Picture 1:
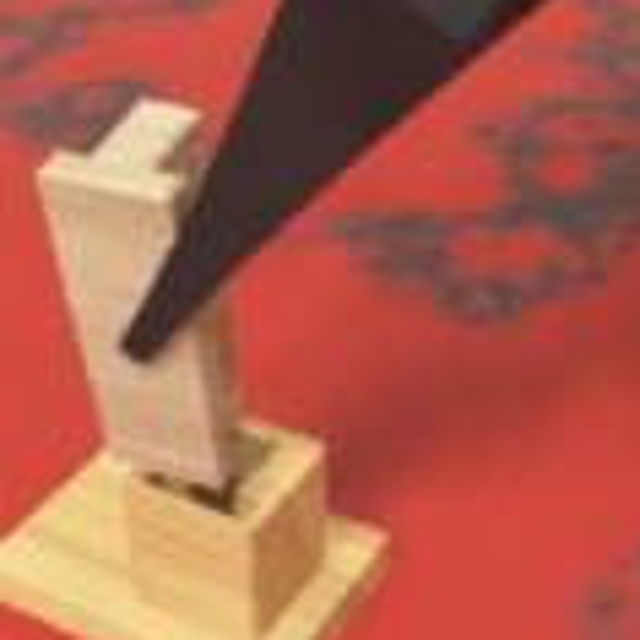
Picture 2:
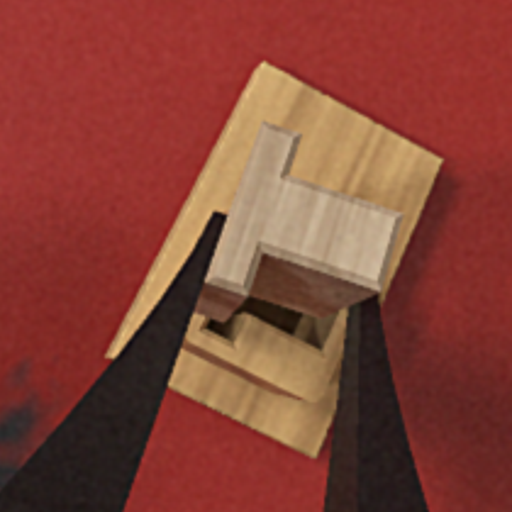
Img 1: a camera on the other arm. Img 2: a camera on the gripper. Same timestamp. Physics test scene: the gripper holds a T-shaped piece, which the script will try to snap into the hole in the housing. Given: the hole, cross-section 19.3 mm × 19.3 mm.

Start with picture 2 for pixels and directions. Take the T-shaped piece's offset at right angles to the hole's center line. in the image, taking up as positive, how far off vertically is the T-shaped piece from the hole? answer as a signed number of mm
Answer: +4 mm
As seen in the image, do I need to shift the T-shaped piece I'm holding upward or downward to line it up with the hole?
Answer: downward
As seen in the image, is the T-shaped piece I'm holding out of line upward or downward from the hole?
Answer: upward
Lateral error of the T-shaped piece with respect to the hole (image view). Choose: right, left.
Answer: Left
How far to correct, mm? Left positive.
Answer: -5 mm
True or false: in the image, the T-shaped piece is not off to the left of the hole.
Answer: False
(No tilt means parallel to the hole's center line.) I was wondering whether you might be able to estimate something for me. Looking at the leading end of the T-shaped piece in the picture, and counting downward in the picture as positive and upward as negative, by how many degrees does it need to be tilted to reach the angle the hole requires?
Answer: -3°
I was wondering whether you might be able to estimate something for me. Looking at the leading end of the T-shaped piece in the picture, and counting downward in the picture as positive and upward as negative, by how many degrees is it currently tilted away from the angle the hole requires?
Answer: +3°
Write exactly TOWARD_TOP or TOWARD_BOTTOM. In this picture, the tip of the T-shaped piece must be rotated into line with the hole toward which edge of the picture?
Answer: TOWARD_TOP
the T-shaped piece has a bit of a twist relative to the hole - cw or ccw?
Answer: ccw
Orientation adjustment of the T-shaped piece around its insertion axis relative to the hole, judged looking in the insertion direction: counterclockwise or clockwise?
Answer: clockwise
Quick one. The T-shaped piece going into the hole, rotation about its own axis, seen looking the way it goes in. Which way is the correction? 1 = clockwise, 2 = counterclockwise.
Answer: 1
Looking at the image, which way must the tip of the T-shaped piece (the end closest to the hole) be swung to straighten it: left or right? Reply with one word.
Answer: left
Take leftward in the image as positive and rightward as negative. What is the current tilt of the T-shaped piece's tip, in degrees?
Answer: -9°
